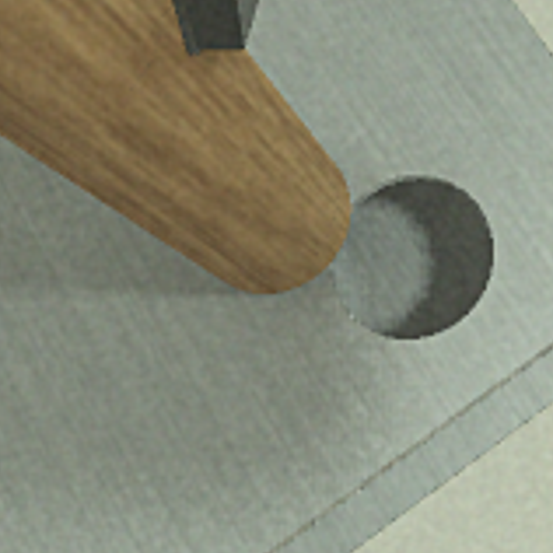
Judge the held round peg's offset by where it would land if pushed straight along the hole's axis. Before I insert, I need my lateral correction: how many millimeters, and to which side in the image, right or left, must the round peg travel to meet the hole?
17 mm, right
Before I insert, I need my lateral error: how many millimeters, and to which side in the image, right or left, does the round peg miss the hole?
17 mm, left
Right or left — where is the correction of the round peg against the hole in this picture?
Right
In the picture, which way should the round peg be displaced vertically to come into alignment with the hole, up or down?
Down
